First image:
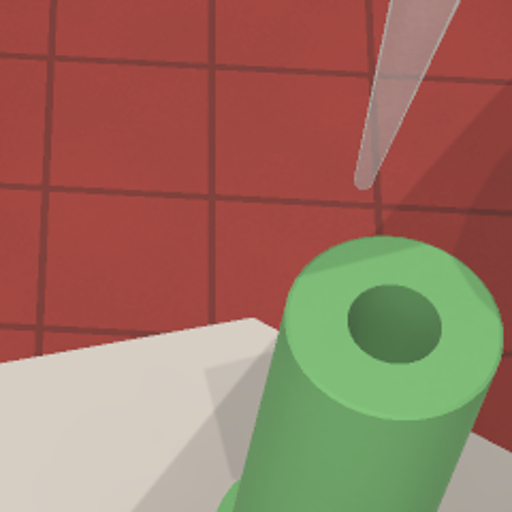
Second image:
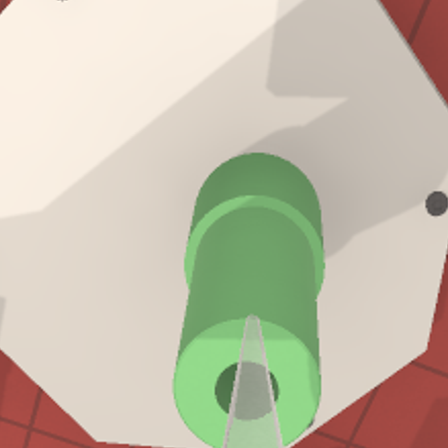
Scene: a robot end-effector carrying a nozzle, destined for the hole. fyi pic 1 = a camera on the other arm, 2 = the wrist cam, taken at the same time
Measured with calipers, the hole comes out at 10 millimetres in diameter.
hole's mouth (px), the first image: x=394, y=323
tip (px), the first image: x=362, y=182
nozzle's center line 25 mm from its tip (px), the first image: x=413, y=31
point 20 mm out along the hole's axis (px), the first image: x=431, y=214
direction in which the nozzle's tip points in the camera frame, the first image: [-0.05, 0.50, 0.87]
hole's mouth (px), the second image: x=246, y=391
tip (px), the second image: x=252, y=321
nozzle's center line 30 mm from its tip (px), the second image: x=252, y=425
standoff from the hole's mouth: 0.006 m
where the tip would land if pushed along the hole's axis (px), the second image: x=253, y=303
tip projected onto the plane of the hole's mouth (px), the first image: x=352, y=217
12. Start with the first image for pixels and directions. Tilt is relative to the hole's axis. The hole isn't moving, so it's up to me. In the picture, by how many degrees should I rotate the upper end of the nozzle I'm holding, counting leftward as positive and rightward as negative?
1.6°
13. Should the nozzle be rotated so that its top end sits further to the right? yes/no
no
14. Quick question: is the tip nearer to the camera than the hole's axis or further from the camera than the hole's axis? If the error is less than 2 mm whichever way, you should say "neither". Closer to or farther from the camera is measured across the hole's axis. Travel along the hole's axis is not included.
further
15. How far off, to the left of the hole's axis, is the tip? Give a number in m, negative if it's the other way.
0.008
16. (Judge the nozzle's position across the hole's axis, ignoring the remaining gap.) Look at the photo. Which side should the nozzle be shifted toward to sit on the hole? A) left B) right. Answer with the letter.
B
